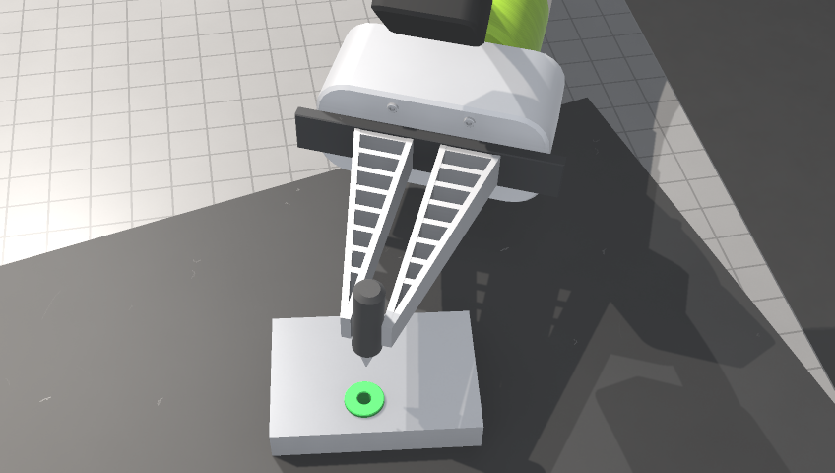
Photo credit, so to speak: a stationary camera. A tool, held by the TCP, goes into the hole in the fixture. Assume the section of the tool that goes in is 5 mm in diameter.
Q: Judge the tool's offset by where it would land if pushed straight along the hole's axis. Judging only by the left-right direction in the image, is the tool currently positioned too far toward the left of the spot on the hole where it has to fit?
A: No

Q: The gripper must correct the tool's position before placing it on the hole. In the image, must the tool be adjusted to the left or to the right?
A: To the left

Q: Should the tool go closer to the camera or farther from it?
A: Closer

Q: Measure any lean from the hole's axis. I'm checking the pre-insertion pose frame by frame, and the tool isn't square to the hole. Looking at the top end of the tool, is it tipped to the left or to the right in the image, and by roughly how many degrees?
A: To the right, about 2°

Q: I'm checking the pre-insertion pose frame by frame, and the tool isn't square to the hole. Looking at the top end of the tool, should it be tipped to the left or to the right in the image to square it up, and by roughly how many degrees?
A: To the left, about 2°
